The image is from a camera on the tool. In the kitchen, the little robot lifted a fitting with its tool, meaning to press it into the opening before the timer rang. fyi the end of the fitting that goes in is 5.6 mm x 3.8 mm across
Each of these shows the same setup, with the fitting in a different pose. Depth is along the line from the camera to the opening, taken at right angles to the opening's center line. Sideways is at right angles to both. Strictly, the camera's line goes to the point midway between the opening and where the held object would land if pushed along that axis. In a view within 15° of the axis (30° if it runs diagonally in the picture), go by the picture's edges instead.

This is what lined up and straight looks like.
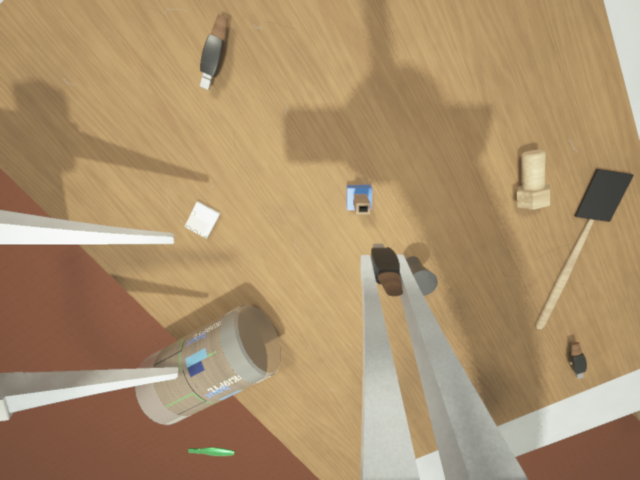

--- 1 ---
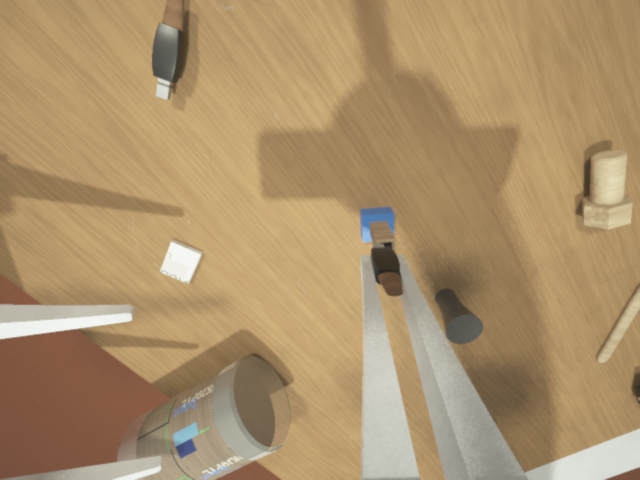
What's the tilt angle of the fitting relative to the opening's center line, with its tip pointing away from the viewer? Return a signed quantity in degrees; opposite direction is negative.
3
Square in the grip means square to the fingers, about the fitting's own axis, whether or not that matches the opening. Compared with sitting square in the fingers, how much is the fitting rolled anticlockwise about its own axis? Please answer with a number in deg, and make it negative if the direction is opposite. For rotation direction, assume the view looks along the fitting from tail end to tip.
0
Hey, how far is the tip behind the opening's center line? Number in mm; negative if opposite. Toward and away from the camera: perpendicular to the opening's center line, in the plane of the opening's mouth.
-3.2
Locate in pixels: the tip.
(377, 246)

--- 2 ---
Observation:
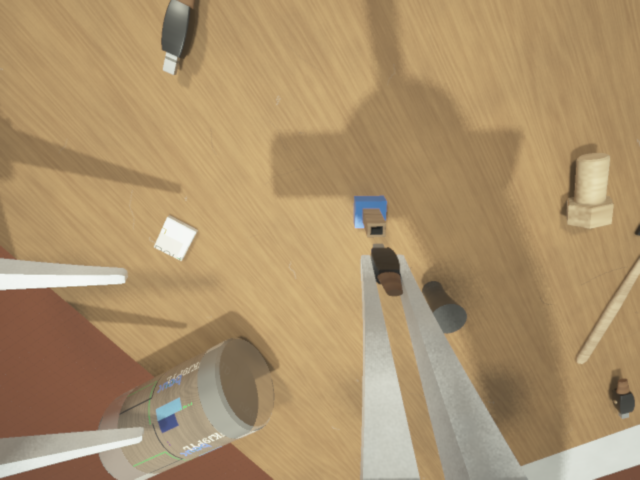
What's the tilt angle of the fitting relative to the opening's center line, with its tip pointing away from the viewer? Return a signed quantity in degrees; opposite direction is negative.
1
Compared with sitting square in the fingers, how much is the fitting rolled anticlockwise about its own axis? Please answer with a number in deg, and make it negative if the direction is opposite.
0
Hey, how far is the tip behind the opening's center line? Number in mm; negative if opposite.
3.6
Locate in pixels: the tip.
(377, 246)

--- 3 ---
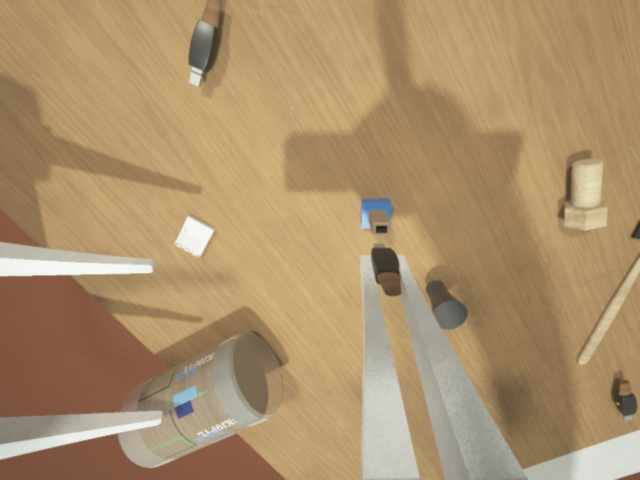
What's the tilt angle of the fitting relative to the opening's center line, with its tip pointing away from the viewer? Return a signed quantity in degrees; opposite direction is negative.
0
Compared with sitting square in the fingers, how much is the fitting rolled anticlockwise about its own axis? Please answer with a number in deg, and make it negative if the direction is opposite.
0
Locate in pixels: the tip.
(378, 246)

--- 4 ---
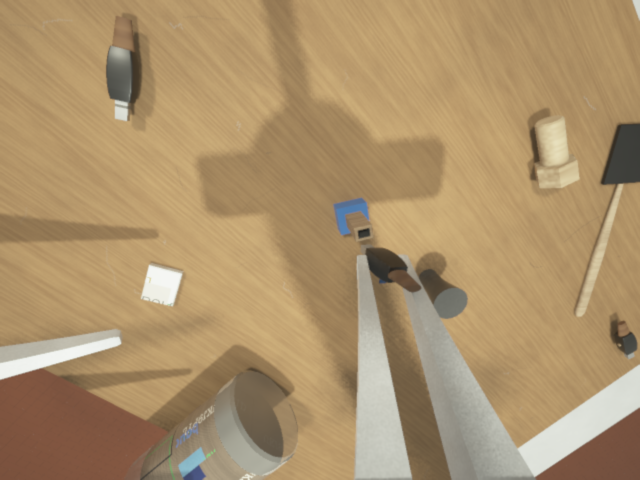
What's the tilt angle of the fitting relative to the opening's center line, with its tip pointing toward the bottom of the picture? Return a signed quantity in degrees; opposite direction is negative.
1
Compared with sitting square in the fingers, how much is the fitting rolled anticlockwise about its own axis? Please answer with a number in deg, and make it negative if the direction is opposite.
-6
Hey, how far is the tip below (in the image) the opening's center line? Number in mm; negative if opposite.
3.7
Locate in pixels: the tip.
(365, 247)
